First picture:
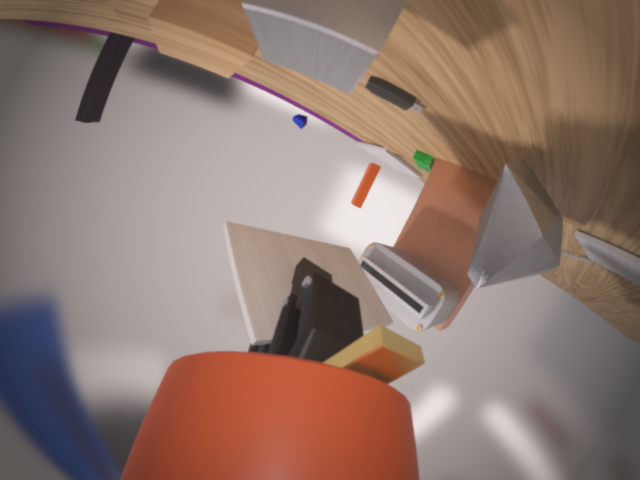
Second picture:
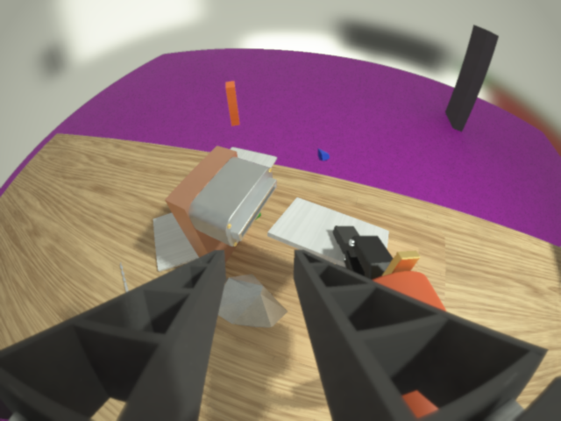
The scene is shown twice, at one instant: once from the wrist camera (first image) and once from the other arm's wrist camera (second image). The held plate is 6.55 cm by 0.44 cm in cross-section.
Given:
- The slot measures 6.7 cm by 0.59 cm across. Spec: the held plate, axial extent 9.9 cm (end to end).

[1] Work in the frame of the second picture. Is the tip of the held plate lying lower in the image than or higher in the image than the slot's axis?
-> Higher
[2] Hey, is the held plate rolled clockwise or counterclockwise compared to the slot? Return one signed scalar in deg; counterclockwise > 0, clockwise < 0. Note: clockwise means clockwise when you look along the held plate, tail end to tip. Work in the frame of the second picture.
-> -19
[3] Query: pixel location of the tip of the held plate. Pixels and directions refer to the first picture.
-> (368, 284)
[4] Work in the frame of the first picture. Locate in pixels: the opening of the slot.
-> (389, 284)
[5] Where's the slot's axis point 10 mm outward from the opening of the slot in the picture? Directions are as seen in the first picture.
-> (382, 284)
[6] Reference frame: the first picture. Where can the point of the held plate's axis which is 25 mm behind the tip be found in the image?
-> (345, 283)
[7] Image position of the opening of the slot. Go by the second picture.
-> (259, 208)
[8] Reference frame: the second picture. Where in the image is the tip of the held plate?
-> (283, 214)
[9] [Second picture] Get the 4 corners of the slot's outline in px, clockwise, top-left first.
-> (275, 183), (275, 187), (242, 237), (241, 233)
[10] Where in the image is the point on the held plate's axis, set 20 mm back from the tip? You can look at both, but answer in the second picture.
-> (303, 222)
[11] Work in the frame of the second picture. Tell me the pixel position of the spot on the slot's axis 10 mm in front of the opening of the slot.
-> (269, 212)
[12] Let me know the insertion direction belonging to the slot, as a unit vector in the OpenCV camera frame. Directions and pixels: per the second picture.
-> [-0.90, -0.34, 0.28]
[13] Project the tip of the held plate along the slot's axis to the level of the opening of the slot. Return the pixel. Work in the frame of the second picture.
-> (260, 205)
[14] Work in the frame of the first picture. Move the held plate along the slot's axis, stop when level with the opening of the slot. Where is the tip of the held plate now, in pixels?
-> (386, 285)
